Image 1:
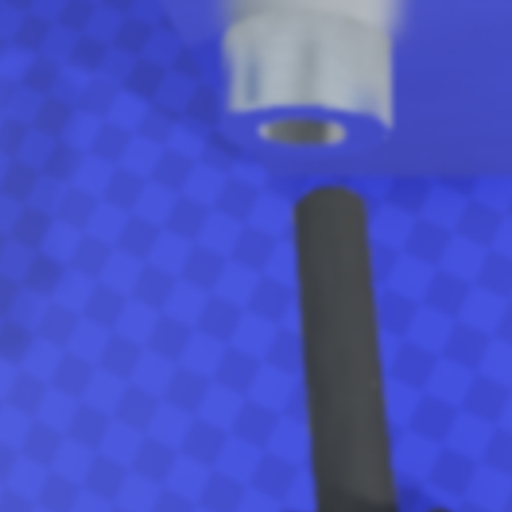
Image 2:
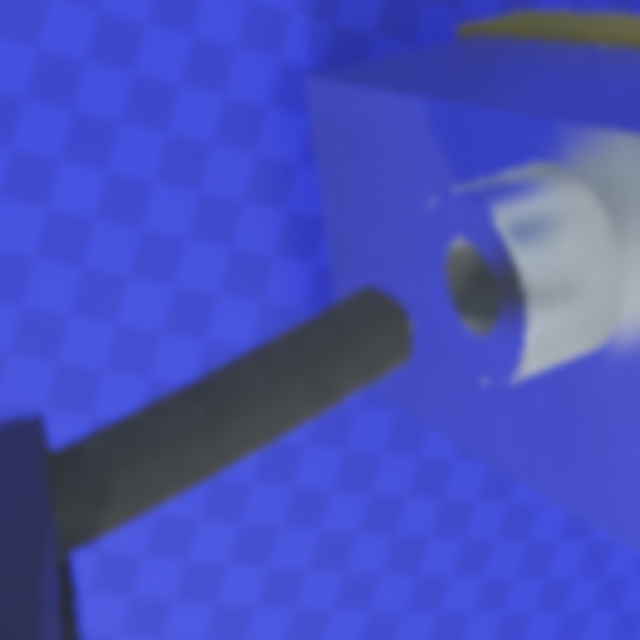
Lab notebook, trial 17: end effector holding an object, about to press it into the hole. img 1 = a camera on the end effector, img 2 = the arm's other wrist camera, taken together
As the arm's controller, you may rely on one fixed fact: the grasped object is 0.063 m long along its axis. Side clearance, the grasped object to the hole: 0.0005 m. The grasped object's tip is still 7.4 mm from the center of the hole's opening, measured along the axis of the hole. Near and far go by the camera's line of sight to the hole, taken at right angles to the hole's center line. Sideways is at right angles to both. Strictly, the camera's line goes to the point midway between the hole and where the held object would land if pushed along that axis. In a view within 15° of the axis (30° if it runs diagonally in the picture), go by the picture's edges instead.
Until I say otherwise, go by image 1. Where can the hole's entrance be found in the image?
(303, 132)
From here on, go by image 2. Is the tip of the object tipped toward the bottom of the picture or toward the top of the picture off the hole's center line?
up
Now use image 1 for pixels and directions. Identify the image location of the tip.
(328, 196)
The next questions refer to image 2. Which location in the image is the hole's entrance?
(471, 288)
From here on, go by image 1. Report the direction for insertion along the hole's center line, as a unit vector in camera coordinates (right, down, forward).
[0.00, -0.99, 0.13]
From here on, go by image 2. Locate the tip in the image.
(393, 319)
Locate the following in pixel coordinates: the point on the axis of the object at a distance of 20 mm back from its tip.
(257, 398)
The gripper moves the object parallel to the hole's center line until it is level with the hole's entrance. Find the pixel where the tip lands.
(447, 301)
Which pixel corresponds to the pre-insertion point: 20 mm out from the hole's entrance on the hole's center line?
(313, 338)
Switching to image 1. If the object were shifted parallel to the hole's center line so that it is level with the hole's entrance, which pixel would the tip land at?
(329, 145)
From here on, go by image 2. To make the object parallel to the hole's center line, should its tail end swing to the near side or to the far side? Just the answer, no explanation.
far side
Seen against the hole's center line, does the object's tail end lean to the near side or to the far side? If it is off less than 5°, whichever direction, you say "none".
near side
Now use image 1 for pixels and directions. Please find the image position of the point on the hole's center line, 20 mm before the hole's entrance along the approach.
(298, 278)
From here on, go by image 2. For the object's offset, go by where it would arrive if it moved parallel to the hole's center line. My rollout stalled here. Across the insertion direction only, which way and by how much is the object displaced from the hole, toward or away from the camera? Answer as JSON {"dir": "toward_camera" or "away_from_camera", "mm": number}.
{"dir": "away_from_camera", "mm": 6}
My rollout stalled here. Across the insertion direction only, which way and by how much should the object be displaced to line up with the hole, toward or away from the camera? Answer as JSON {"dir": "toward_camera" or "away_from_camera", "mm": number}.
{"dir": "toward_camera", "mm": 6}
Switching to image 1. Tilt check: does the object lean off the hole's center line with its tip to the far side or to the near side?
far side
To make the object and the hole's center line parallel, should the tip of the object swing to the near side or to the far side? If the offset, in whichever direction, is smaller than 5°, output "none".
near side
